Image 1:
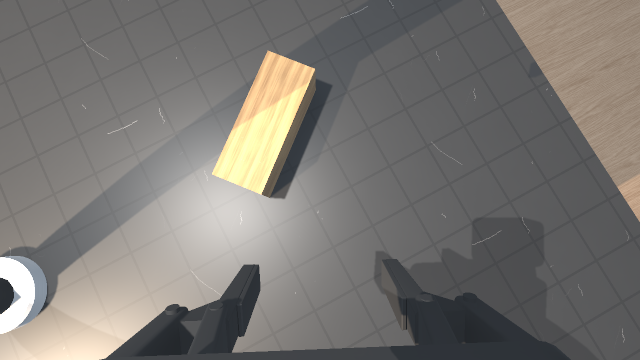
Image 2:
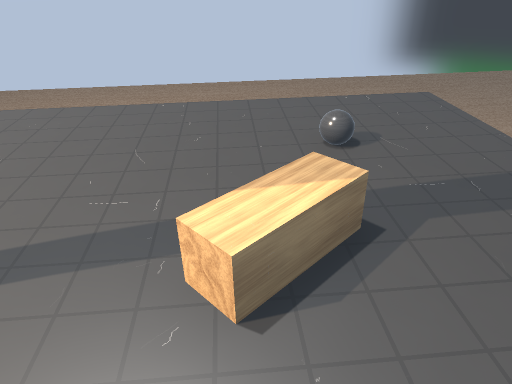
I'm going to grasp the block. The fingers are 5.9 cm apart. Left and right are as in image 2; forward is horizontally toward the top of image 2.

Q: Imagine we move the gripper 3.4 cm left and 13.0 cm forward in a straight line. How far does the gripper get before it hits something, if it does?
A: All the way
